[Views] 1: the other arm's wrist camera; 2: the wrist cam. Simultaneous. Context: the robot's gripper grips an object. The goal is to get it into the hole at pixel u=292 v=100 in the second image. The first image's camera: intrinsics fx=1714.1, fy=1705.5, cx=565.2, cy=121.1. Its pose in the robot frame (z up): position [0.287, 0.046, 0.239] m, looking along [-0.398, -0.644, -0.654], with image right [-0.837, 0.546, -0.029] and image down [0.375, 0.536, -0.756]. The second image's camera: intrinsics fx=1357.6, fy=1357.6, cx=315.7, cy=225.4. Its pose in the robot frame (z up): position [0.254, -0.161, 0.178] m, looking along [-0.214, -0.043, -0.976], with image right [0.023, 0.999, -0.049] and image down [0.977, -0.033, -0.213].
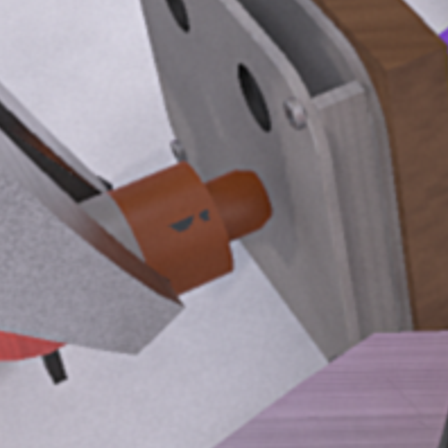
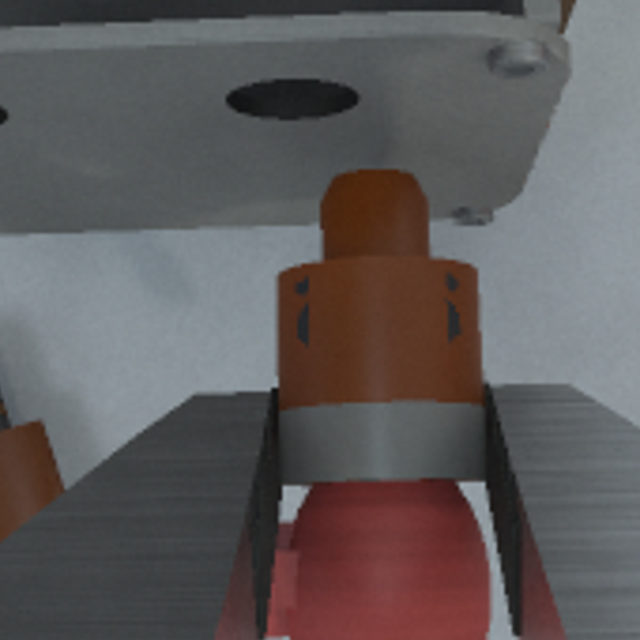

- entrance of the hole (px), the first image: [254, 98]
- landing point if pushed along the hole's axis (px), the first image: [284, 183]
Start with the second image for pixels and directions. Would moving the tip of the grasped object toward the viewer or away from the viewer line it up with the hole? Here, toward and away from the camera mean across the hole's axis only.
toward
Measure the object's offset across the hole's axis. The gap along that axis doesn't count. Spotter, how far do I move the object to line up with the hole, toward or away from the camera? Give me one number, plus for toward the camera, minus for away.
+13.7 mm
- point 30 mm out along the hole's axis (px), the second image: [299, 424]
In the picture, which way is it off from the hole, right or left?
right
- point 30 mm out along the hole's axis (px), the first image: [82, 167]
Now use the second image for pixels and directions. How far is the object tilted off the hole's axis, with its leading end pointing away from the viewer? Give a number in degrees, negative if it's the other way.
0
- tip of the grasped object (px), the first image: [261, 193]
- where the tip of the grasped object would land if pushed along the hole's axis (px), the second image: [372, 138]
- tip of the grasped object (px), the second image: [373, 179]
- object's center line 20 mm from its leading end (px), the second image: [379, 375]
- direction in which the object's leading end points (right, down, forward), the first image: [0.84, -0.38, 0.40]
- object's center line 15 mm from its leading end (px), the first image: [178, 229]
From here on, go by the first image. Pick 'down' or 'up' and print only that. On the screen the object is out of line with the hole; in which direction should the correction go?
up
